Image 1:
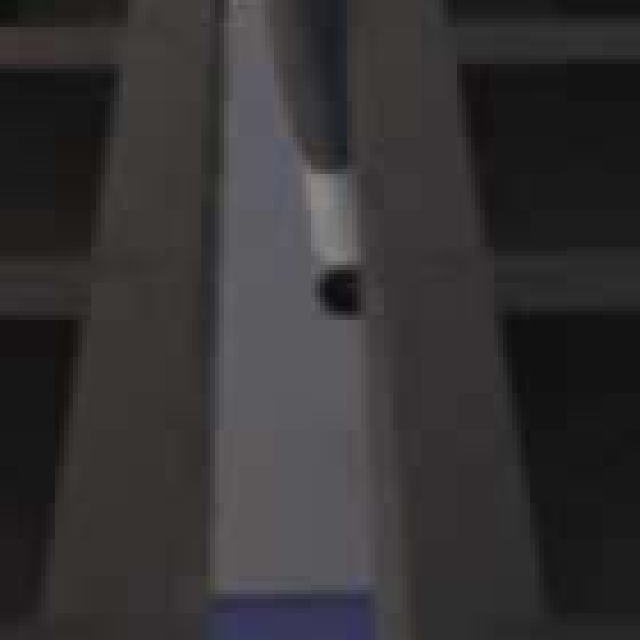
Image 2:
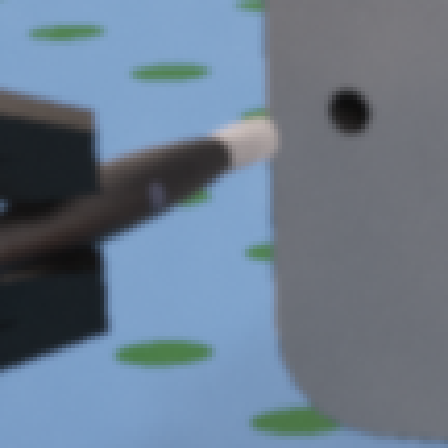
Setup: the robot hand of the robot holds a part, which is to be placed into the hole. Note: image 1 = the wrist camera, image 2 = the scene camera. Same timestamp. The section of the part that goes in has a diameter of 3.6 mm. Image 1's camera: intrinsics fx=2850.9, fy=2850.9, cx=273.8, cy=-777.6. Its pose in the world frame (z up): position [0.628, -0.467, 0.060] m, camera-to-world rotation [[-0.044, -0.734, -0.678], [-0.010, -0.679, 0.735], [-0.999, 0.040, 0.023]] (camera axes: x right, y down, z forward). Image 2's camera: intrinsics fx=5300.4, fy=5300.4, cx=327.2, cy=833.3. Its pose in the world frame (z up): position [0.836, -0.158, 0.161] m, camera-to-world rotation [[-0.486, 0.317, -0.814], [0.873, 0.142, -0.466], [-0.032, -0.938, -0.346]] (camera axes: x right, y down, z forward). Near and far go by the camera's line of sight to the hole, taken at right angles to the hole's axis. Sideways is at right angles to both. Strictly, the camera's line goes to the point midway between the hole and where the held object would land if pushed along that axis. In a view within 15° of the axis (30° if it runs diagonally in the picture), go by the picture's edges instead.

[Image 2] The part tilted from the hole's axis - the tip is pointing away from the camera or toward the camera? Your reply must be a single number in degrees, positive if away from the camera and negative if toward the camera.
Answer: 1

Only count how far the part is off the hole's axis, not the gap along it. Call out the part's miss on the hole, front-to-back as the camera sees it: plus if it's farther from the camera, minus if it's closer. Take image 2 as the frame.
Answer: +3.1 mm

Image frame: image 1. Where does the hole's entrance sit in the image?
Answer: [346, 291]

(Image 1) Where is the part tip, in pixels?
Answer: [343, 240]

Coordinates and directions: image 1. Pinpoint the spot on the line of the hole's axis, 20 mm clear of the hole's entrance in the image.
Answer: [336, 106]

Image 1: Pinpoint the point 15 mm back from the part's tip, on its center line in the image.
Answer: [322, 94]

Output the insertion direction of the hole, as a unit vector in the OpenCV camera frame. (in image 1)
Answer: [0.05, 0.80, 0.60]

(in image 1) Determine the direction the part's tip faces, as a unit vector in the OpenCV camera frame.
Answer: [0.10, 0.80, 0.60]

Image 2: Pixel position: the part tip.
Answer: [259, 138]

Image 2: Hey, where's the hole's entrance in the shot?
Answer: [349, 111]

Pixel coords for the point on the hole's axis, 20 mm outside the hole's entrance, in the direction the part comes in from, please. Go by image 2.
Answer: [254, 163]

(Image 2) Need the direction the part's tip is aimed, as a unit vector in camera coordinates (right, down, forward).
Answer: [0.39, -0.28, 0.87]

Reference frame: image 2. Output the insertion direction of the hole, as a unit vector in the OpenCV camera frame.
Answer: [0.39, -0.33, 0.86]

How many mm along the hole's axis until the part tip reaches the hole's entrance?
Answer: 11.0 mm

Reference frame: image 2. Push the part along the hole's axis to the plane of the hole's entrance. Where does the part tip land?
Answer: [311, 110]

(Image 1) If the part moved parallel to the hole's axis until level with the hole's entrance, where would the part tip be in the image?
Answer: [348, 340]
